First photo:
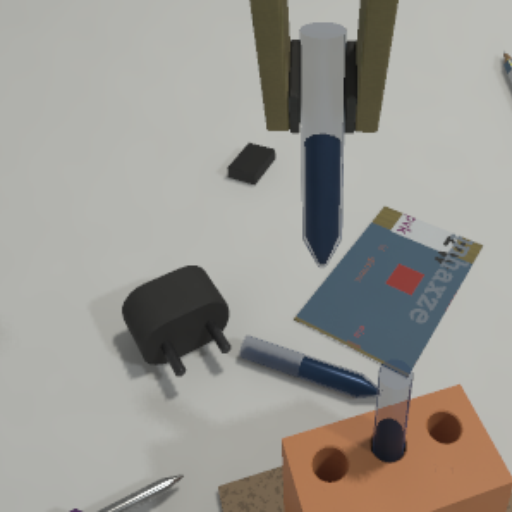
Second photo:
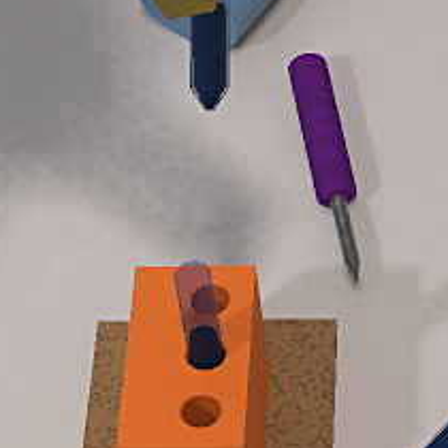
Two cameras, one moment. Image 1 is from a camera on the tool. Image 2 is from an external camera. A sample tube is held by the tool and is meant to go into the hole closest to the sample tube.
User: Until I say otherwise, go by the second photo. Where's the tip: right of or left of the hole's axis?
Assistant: Right

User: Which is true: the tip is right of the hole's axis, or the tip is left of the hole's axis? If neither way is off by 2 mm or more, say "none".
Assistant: Right

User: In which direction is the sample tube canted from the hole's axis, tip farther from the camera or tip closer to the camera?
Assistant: Farther

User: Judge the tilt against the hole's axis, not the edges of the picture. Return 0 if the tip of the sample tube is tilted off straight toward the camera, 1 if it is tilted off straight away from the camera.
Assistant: 1
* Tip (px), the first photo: [322, 264]
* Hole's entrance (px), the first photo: [329, 463]
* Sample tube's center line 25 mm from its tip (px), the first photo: [322, 173]
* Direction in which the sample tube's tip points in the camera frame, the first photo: [-0.01, 0.90, 0.45]
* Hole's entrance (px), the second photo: [210, 298]
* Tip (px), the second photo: [209, 108]
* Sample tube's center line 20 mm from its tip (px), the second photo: [209, 50]
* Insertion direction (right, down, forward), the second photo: [0.04, 0.61, 0.79]
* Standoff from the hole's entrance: 71 mm
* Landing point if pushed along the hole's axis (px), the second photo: [236, 295]
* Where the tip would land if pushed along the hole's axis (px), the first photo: [319, 441]
